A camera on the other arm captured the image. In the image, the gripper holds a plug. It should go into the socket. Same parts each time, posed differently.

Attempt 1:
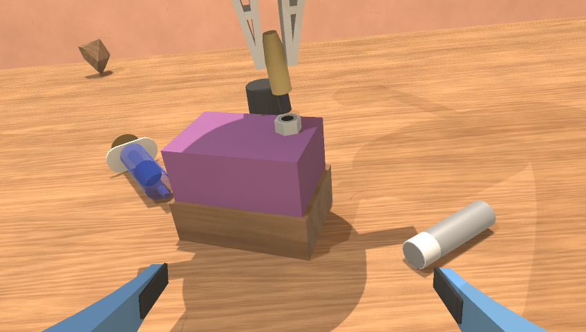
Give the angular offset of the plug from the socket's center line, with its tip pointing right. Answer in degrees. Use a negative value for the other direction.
6
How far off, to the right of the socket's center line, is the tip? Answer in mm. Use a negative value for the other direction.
0
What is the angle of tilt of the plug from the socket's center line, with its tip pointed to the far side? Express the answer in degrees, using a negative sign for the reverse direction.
2
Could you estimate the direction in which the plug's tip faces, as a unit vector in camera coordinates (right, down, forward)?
[0.19, 0.82, 0.54]

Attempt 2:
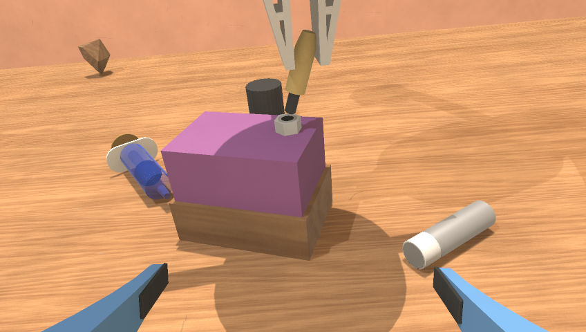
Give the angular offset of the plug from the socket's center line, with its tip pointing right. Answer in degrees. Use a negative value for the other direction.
-18
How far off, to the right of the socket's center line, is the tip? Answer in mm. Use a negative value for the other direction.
1
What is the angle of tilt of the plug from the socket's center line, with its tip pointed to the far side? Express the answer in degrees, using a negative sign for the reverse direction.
-3
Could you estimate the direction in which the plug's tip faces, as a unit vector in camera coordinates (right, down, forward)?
[-0.22, 0.86, 0.46]
